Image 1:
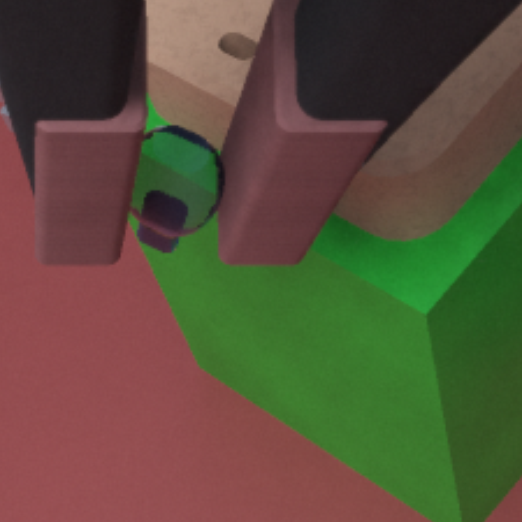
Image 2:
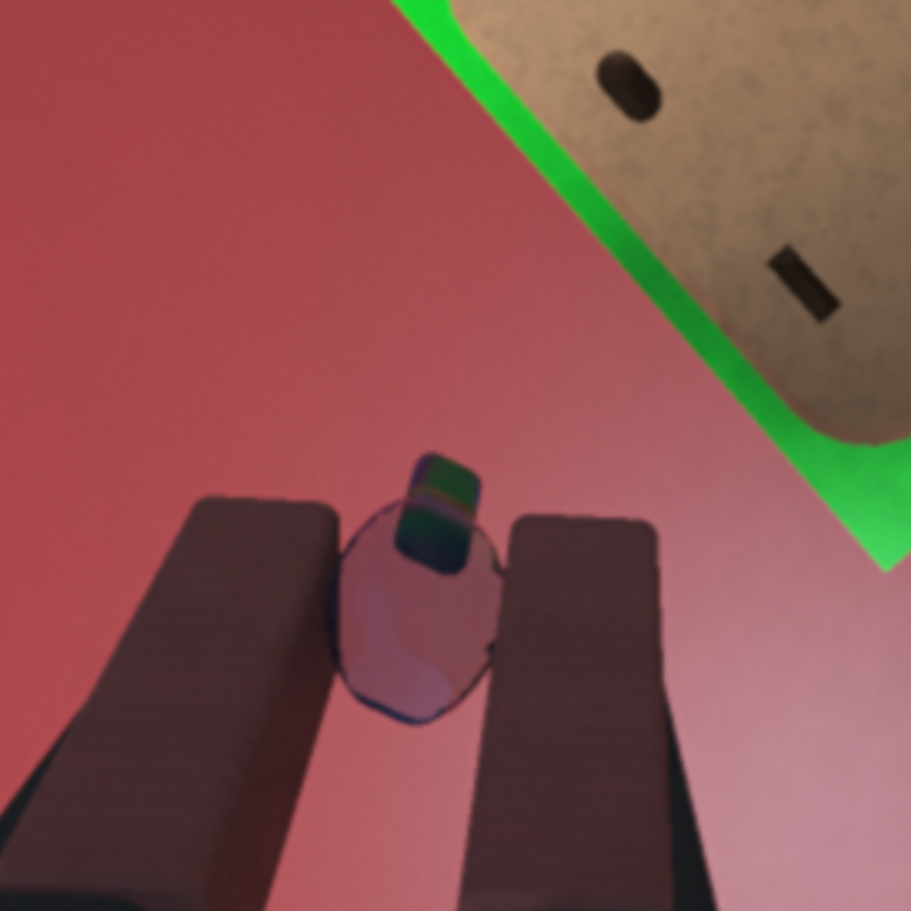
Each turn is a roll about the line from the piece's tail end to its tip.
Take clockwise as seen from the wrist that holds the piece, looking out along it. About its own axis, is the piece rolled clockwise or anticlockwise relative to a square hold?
Clockwise
